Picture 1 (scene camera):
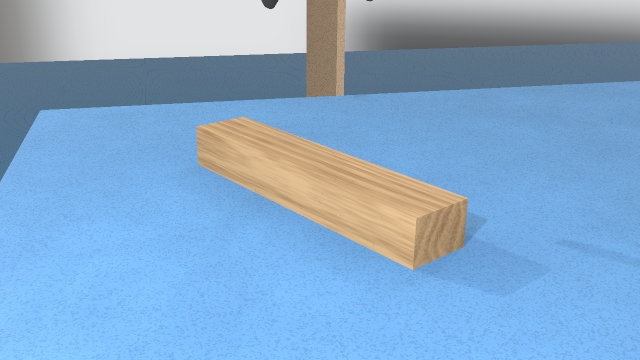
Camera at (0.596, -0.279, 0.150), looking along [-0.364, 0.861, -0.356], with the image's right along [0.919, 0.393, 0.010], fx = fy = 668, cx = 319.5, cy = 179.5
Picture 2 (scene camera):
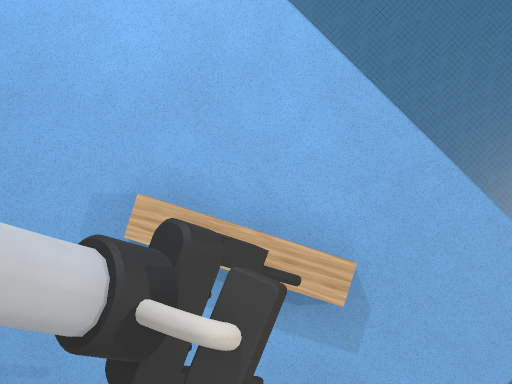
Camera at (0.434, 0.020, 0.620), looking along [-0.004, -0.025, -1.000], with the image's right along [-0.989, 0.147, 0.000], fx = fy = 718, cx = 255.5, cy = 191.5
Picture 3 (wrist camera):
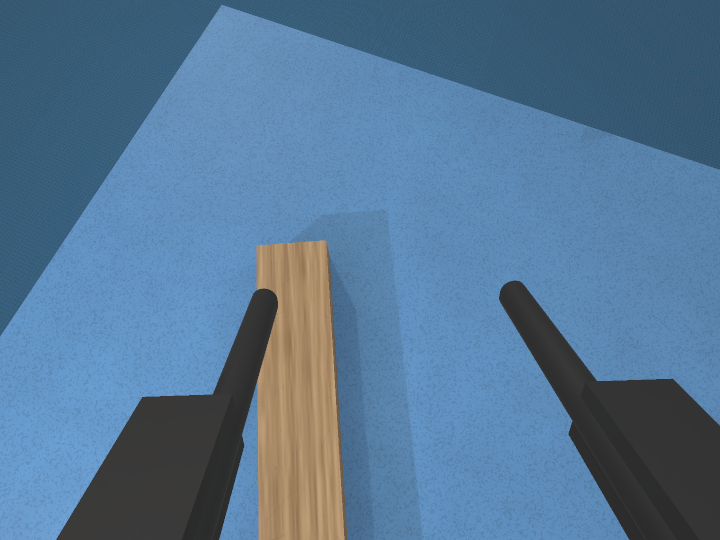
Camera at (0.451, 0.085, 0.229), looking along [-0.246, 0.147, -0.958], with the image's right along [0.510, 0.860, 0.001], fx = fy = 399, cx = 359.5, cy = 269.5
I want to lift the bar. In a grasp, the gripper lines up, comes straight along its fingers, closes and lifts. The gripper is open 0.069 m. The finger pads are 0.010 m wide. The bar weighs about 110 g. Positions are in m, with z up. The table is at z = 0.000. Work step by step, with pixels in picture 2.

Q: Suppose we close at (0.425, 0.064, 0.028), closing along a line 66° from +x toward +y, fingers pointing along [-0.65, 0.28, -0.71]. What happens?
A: Open fingertips: (263, 302) and (285, 220)
Their height above the table: 0.028 m
Way in: clear.
The fingers overlap it by 0.002 m from their tips.
They meet a corner or a slope.
That's too steep for friction to hold.
Answer: It slips out as the fingers close.
